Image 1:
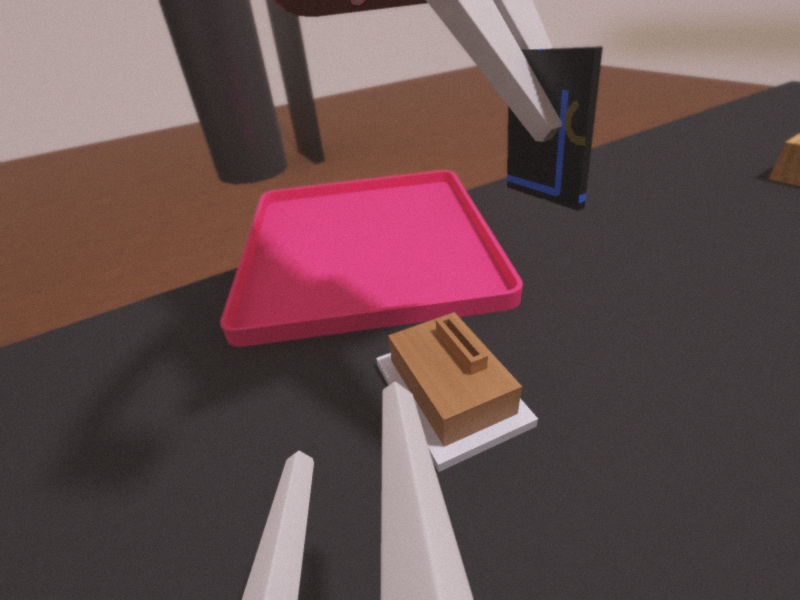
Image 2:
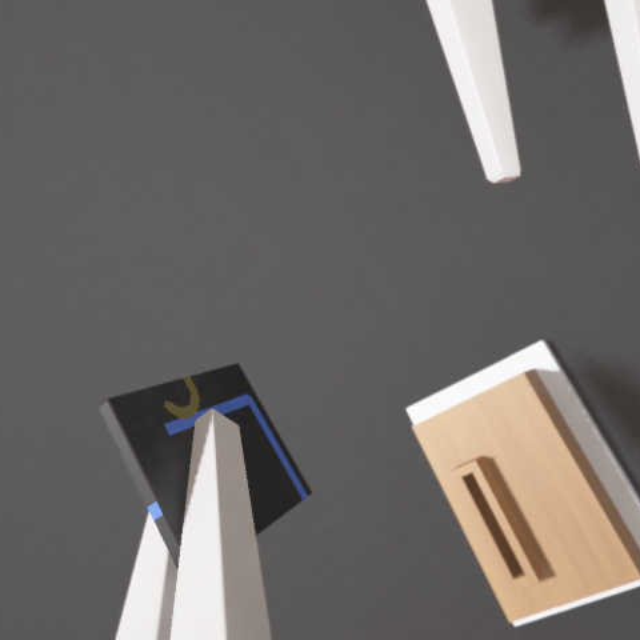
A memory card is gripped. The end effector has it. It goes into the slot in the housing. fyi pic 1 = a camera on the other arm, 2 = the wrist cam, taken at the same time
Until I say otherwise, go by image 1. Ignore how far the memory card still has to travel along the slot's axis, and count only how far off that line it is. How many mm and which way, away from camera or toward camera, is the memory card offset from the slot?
28.8 mm toward the camera.

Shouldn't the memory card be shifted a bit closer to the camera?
No

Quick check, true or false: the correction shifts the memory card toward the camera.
False

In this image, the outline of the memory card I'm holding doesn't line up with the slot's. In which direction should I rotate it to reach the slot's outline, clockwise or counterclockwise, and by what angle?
Clockwise, 5°.

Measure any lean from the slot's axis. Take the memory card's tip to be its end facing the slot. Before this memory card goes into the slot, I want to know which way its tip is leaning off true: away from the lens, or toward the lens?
Toward the lens

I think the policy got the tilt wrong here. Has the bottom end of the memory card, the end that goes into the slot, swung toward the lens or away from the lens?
toward

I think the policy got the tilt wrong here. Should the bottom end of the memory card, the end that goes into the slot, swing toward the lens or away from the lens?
away

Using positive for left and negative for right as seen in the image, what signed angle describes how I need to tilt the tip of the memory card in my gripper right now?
3°

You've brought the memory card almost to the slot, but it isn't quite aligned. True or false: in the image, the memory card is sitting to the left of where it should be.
False
